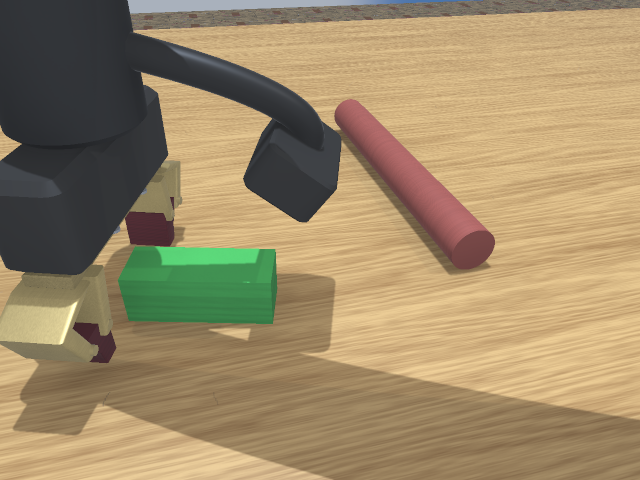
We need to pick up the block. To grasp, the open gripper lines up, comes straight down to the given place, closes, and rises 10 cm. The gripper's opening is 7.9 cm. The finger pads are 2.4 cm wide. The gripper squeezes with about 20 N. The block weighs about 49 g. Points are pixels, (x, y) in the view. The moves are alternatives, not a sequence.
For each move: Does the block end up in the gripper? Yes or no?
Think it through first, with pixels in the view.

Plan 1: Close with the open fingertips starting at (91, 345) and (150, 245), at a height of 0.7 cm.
Way in: clear.
The fingers overlap it by 2.0 cm from their tips.
Width at the pads: 2.7 cm
Once gripped, the pads press on it head-on.
Weight: about 49 g
Center of mass: (203, 284), 3.5 cm horizontally from the middle of where it's gripped
The pads can hold that.
Answer: Yes

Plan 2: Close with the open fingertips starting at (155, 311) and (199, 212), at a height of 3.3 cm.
Way in: clear.
Between the pads: nothing. They close 0.6 cm short of it.
Answer: No

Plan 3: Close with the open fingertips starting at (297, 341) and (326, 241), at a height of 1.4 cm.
Way in: clear.
Between the pads: nothing. They close 0.6 cm to the side of it.
Answer: No
